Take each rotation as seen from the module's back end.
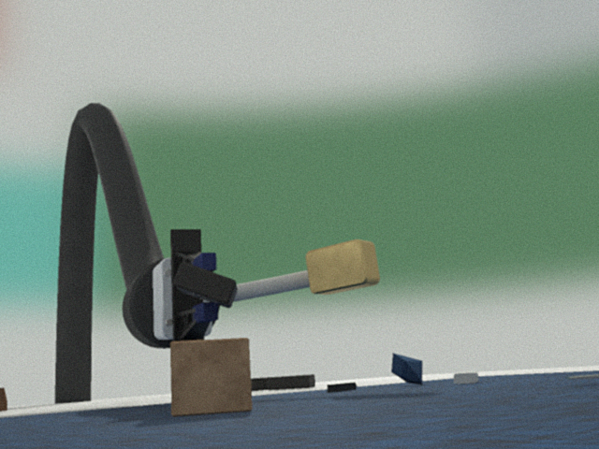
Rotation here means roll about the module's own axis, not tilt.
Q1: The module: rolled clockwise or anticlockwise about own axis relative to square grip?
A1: Anticlockwise

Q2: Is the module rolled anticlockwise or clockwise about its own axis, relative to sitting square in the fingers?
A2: Anticlockwise
